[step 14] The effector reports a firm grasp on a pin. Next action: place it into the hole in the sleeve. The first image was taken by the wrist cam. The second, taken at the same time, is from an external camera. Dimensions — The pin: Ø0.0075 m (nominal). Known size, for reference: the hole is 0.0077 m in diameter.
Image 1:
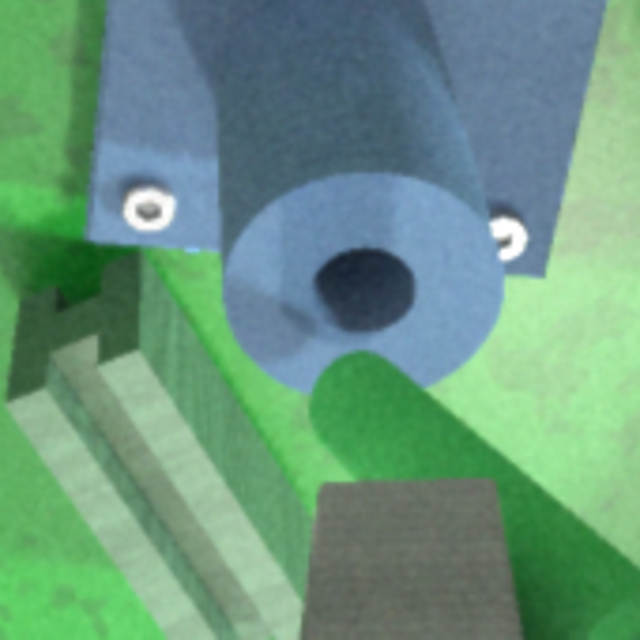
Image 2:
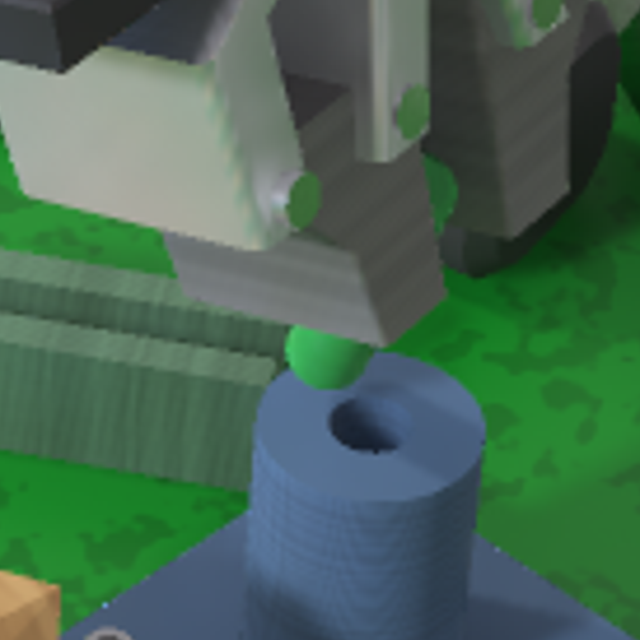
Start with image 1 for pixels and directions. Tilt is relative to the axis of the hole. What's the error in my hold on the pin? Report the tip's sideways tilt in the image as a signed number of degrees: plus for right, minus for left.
-19°
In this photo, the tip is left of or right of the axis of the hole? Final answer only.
Left
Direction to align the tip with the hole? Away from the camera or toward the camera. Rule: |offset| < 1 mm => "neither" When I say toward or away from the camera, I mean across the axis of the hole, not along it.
Toward
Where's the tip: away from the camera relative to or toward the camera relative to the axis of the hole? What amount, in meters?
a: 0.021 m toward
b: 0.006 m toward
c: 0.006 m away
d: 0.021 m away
c
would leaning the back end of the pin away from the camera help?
yes
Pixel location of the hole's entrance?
[363, 290]
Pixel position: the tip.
[352, 399]
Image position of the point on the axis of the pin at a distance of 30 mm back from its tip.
[567, 601]
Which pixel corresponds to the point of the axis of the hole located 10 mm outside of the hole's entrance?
[380, 394]
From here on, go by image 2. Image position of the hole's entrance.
[371, 424]
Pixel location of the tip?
[324, 355]
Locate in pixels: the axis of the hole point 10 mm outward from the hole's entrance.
[379, 339]
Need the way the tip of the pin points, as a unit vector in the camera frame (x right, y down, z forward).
[-0.21, 0.47, 0.86]
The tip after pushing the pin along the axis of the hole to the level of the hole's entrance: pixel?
[321, 388]
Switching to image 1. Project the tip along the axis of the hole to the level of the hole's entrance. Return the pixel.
[347, 359]
